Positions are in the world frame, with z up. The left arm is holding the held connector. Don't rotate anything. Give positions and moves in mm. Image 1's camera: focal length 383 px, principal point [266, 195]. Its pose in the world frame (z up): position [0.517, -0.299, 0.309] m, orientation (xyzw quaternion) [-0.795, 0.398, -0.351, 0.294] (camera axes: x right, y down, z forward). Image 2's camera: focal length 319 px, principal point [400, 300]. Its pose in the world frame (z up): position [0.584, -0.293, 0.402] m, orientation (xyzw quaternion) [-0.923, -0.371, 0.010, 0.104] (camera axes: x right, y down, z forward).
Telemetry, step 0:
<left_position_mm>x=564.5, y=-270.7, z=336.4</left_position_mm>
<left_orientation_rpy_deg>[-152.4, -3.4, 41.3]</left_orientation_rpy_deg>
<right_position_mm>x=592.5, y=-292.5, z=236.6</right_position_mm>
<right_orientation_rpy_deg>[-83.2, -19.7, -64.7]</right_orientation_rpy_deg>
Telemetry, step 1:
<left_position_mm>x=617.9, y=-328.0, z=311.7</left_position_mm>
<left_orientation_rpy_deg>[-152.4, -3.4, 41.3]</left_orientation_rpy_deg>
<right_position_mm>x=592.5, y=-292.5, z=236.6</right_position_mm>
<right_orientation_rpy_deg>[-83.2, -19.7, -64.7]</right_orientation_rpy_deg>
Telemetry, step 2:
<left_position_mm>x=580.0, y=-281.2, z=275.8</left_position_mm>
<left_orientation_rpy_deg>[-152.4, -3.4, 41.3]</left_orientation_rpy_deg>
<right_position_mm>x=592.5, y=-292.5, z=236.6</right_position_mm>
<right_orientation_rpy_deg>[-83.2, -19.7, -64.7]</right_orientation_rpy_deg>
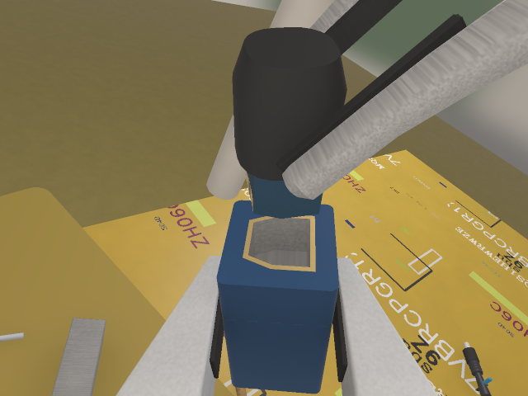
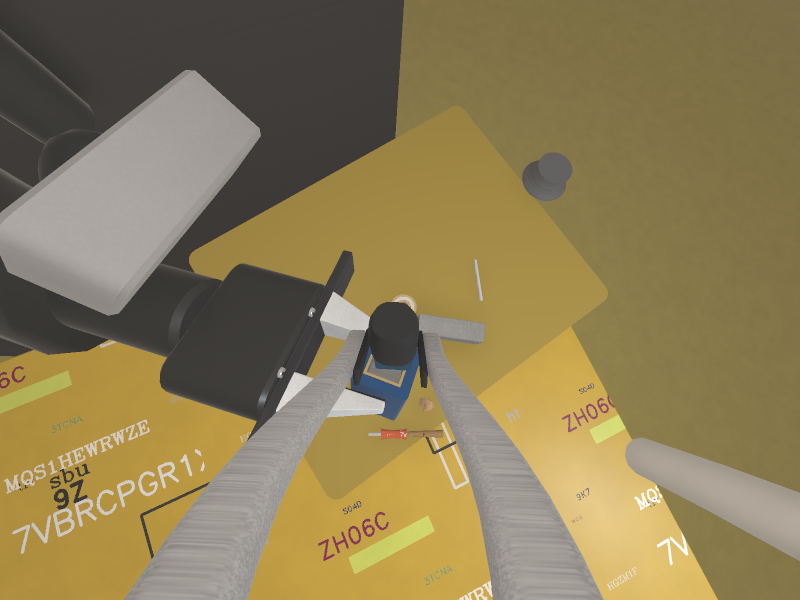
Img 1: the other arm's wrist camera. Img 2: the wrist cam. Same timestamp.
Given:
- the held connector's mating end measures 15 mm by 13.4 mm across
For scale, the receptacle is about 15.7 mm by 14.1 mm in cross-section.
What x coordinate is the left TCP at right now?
580.0
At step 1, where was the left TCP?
x=617.9, y=-328.0, z=311.7
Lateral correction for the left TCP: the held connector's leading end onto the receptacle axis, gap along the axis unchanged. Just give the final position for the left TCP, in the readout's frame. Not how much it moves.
x=578.5, y=-282.2, z=275.8
